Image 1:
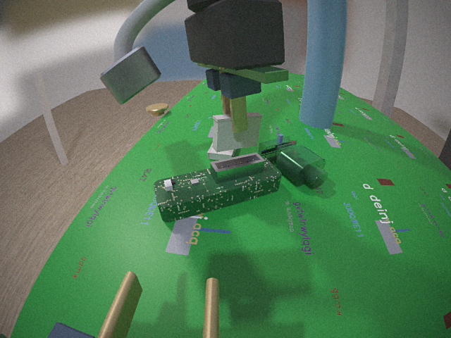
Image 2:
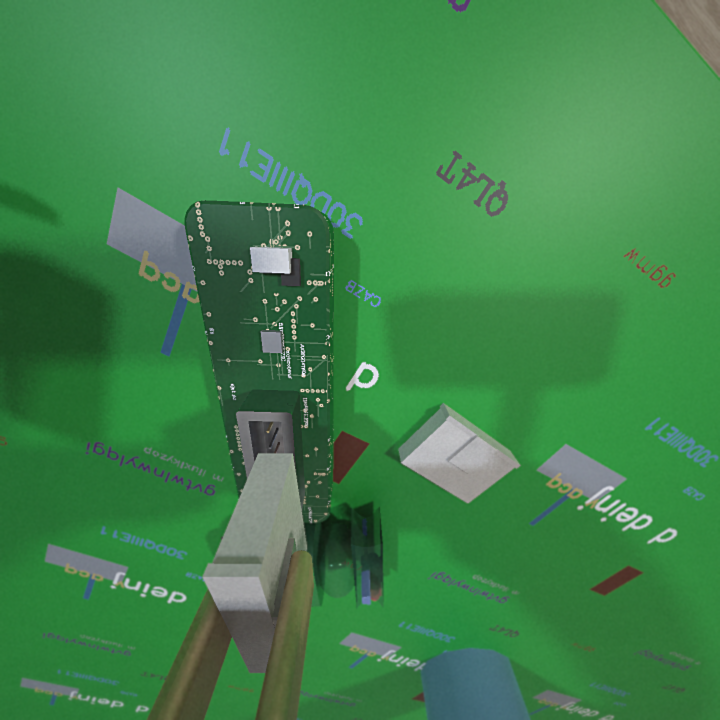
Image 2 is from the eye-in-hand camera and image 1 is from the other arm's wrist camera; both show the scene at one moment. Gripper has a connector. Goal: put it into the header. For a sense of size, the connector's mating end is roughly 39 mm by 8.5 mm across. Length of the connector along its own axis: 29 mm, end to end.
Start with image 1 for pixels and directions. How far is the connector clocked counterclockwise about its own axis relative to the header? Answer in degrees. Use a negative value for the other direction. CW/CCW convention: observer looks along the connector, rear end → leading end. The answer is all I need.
3
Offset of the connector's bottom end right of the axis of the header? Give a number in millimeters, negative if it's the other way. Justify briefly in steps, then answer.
Leading end at [235, 146], header at [238, 161]
Gap along the axis ≈ 11.0 mm
Pushed straight in, it lands at [235, 157]
Its miss has a component of 3.3 px left
Scale that way ≈ 1.15 px/mm
Offset = 3.3 / 1.15 = 2.9 mm
Answer: -2.9
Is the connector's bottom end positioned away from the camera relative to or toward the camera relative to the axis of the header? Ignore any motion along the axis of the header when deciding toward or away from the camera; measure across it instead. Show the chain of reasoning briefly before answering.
Image 1: leading end at [235, 146], header at [238, 161]
Image 2: leading end at [285, 504], header at [271, 474]
Let g be the gap along the axis, d the offset away from image 1's camera, and s the offset to the right in image 1
s ≈ -2.8 mm
In image 1 it looks 12.5 mm out along the axis: 0.84 g + 0.54 d + 0.01 s = 12.5
In image 2 it looks 6.5 mm across the axis (right is positive): 0.99 d - 0.14 s = 6.5
Solving: g = 10.9 mm, d = 6.2 mm
Answer: Away
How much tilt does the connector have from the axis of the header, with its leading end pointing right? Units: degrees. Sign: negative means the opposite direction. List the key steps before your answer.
Leading end at [235, 146]
10 mm back along its center line: [236, 136]
If it were straight, that would be at [236, 136]
The difference has a component of 0.6 px right
At about 1.2 px/mm, that's 0.6 / 1.2 = 0.5 mm
Its rear end leans asin(0.5 / 10) = 3° that way, so its leading end points left
Answer: -3
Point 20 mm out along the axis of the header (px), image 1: [239, 140]
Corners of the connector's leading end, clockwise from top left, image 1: [212, 147], [252, 141], [257, 145], [216, 152]
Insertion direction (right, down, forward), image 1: [-0.01, 0.81, 0.58]
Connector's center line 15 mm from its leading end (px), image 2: [271, 560]
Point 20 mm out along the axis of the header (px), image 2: [250, 533]
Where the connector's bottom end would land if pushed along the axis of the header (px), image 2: [293, 475]
